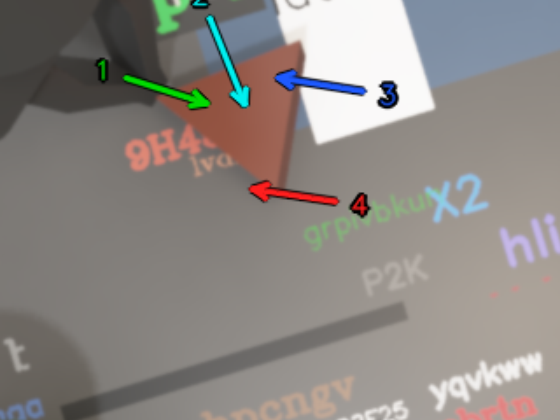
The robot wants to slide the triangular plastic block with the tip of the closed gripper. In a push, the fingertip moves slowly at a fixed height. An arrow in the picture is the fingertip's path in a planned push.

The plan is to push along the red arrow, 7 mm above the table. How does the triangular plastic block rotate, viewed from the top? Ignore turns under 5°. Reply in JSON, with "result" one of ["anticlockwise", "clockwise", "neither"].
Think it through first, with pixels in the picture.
The push goes from (335, 201) to (252, 189).
In the picture, it goes mostly left.
The center of mass is at (249, 116).
The push's line passes below the center of mass.
Pushing left, below the center of mass, turns it clockwise.
Answer: {"result": "clockwise"}
